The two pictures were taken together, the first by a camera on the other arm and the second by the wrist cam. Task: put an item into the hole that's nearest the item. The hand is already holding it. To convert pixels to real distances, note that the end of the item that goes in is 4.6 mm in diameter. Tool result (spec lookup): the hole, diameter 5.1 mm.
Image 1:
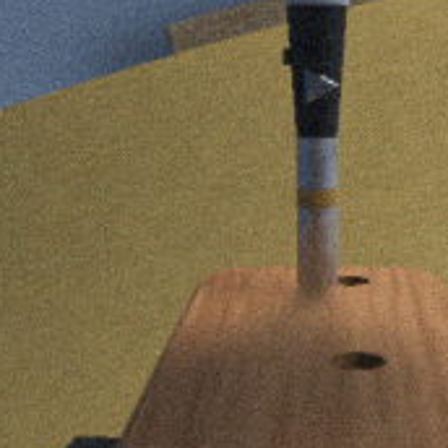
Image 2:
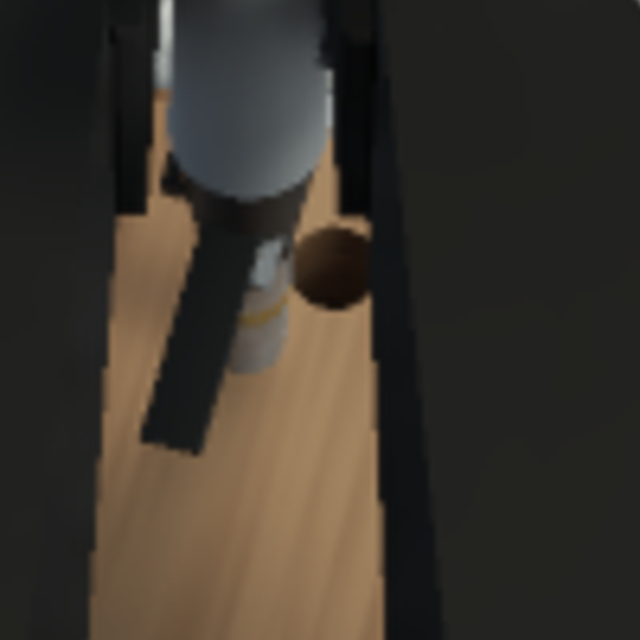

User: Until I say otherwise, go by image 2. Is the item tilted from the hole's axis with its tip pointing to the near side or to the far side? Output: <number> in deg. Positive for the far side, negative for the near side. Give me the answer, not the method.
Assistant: 0.0

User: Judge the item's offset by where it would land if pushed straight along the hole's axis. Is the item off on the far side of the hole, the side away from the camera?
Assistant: No
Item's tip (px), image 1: (316, 283)
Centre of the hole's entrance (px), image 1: (348, 280)
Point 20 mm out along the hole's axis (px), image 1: (349, 111)
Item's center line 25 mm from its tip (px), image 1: (316, 59)
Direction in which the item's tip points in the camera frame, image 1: [0.00, 0.97, 0.26]
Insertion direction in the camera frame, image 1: [0.00, 0.97, 0.26]
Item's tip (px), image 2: (244, 336)
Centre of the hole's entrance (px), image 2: (334, 268)
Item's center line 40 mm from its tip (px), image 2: (249, 36)
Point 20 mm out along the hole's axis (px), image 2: (350, 134)
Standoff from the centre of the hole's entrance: 0.001 m
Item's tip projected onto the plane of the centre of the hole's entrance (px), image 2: (244, 342)
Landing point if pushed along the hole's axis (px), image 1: (316, 292)

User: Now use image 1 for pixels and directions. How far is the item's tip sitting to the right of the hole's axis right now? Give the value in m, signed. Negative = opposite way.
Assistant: -0.004

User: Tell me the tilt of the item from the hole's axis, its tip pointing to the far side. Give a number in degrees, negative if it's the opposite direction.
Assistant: 0.0
